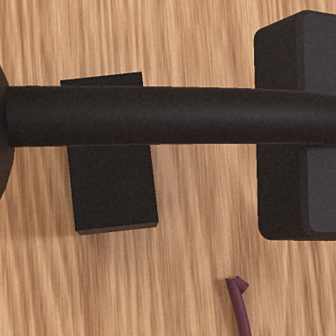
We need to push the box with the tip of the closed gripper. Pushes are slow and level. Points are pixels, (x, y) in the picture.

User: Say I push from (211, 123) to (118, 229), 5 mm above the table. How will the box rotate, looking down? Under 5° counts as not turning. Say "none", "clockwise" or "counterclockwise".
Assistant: clockwise
